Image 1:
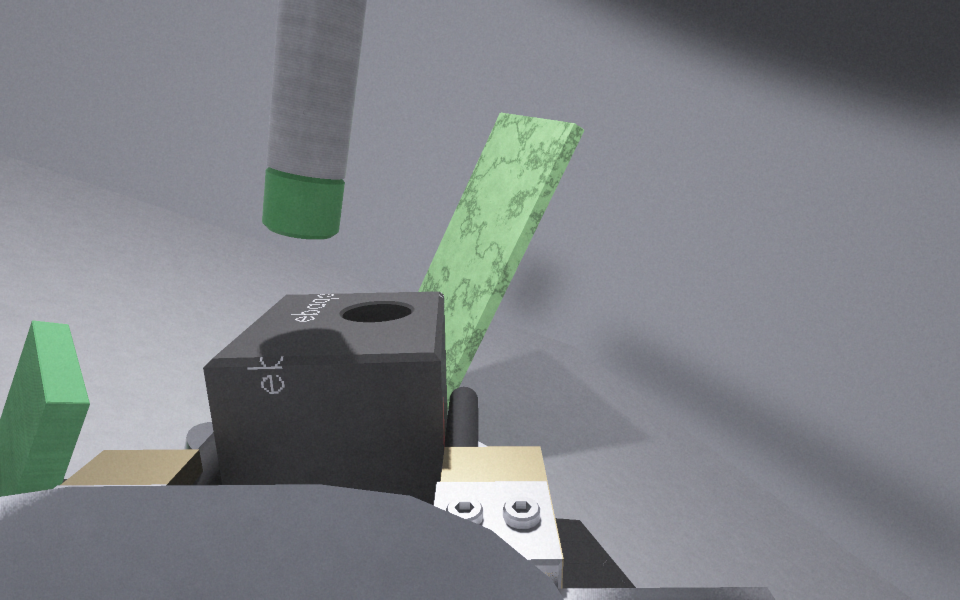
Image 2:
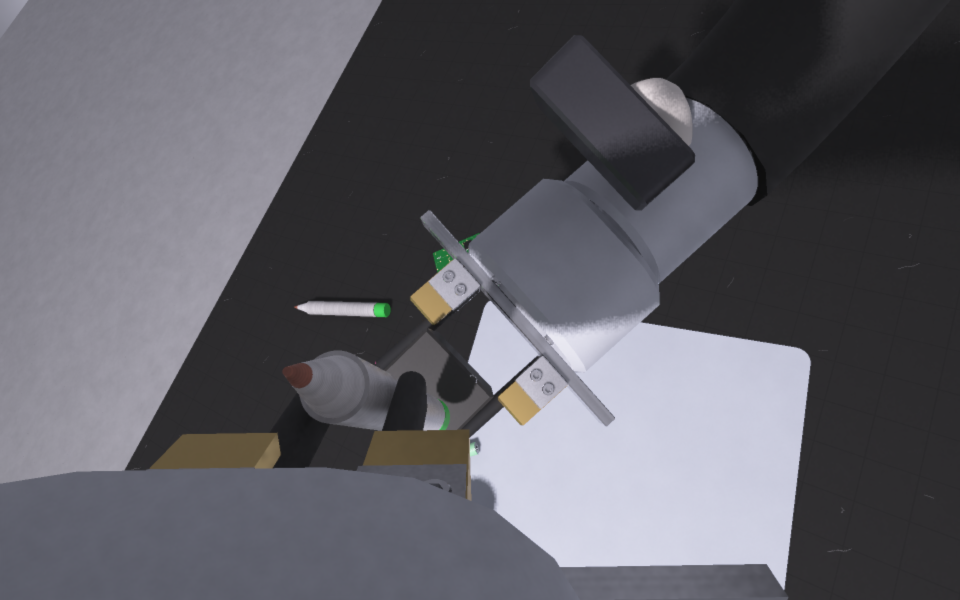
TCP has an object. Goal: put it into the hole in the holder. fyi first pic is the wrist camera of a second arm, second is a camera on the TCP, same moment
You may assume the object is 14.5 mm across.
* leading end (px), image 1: [300, 230]
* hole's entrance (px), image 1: [377, 310]
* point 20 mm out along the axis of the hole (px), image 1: [371, 219]
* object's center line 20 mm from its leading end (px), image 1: [311, 126]
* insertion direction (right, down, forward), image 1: [0.01, 0.96, 0.27]
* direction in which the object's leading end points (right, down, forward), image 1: [-0.20, 0.93, 0.31]
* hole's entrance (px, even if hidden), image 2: [403, 398]
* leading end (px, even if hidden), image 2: [431, 417]
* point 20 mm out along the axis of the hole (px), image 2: [395, 403]
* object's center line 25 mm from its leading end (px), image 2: [416, 412]
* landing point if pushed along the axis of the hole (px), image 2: [435, 411]
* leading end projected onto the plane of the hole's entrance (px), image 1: [310, 320]
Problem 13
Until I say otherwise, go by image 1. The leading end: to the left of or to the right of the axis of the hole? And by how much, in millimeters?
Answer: 14 mm left
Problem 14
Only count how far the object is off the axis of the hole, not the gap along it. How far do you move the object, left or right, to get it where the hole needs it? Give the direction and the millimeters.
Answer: 14 mm right
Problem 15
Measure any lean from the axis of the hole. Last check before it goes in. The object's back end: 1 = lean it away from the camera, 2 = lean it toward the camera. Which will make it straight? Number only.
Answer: 1
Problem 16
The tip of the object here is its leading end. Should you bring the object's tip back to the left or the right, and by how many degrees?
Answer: The right, 11.0°
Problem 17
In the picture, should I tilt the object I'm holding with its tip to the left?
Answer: No
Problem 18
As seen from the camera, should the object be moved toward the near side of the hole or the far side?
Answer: far
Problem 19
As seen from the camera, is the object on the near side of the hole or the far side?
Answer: near
